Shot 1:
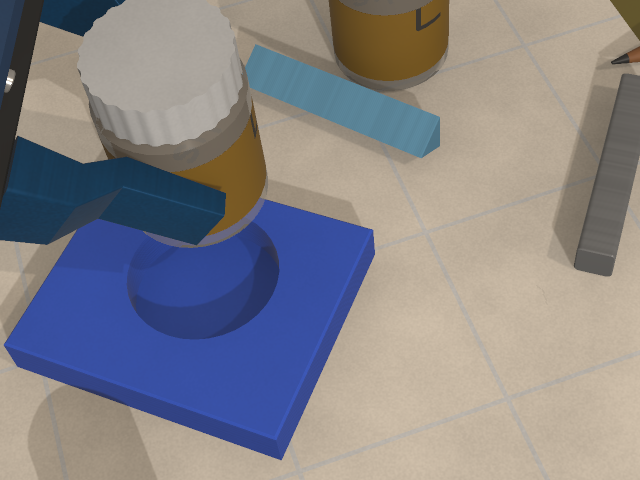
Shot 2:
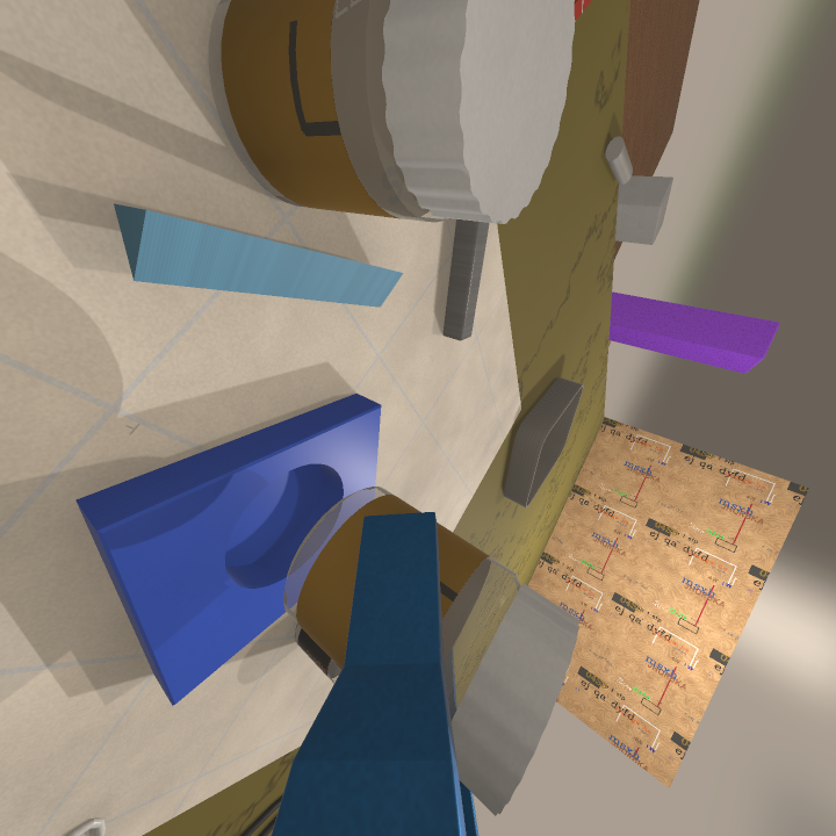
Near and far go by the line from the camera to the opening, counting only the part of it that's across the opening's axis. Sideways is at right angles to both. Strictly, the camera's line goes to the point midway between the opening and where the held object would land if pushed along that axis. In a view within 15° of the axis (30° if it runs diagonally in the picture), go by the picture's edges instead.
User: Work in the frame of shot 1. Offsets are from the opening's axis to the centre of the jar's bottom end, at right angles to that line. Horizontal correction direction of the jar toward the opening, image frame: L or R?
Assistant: L
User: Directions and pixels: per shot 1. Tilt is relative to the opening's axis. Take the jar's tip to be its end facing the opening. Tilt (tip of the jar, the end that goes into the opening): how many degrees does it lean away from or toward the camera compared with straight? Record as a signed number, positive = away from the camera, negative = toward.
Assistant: 3°
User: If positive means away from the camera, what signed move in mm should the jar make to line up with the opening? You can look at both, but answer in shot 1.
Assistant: -9.1 mm
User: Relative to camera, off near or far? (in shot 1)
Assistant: Far
